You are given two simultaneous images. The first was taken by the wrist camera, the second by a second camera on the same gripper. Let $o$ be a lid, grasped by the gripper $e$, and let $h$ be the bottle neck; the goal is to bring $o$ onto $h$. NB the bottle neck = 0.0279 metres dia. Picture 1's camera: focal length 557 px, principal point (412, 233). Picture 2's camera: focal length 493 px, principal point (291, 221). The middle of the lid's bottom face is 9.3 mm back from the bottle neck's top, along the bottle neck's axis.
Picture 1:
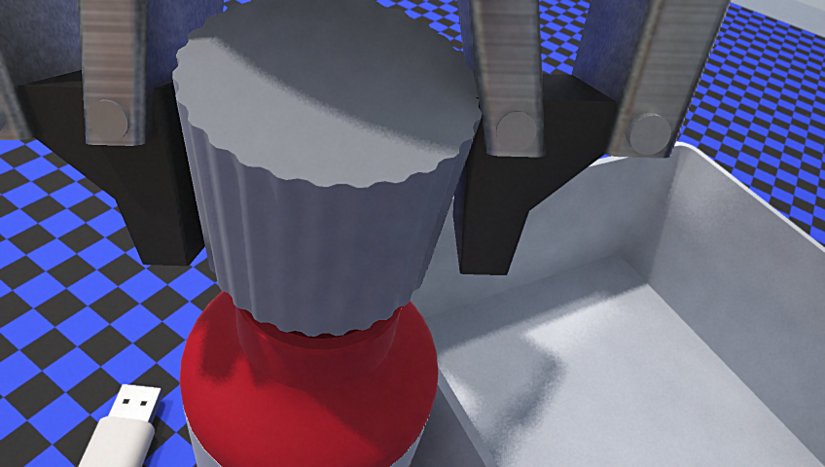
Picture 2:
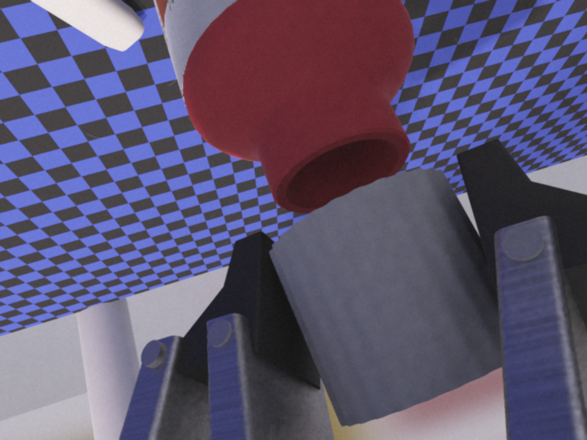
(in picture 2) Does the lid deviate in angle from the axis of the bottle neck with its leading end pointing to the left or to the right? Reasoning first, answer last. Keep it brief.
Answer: Leading end at (356, 219)
30 mm back along its center line: (434, 378)
If it were straight, that would be at (426, 382)
The difference has a component of 8.4 px to the right
At about 6.26 px/mm, that's 8.4 / 6.26 = 1.3 mm
Its tail end leans asin(1.3 / 30) = 2° that way, so its leading end points to the left
Answer: left
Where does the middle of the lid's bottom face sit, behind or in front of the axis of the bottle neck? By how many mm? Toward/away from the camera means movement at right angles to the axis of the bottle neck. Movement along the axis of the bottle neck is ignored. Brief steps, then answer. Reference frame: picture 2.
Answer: Picture 2: leading end at (356, 219), bottle neck at (343, 176)
Picture 1: leading end at (322, 236), bottle neck at (321, 280)
Let g be the gap along the axis, d the offset away from picture 2's camera, and s the offset to the right in picture 2
s ≈ -0.8 mm
In picture 2 it looks 8.0 mm out along the axis: 0.9 g + 0.44 d = 8.0
In picture 1 it looks 6.8 mm out along the axis: 0.64 g - 0.72 d - 0.27 s = 6.8
Solving: g = 9.3 mm, d = -0.9 mm
Answer: in front, 0.9 mm
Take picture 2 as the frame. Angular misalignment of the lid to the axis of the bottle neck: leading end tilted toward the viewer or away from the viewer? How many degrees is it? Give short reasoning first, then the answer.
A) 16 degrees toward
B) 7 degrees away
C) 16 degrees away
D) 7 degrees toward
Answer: If it were straight, the lid would be seen about 69° from end-on
It's seen about 76° from end-on
Its tail end leans 76 - 69 = 7° away from the viewer, so its leading end points toward the viewer
Answer: D
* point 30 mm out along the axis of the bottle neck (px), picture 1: (334, 131)
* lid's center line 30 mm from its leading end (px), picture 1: (335, 79)
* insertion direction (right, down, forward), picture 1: [-0.17, 0.70, 0.69]
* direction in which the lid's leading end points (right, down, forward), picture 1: [-0.17, 0.60, 0.78]
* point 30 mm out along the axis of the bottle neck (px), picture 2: (407, 325)
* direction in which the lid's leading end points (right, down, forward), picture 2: [-0.39, -0.88, 0.29]
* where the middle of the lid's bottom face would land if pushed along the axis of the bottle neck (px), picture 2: (338, 176)
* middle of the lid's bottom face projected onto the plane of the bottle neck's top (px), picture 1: (319, 275)
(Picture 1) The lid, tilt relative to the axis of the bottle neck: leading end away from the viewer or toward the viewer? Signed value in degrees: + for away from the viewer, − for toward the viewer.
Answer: 7
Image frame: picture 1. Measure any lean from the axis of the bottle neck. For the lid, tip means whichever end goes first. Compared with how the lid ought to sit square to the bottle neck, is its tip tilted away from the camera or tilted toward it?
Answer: Away from the camera
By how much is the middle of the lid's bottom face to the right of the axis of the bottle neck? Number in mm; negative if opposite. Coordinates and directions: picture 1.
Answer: -0.5
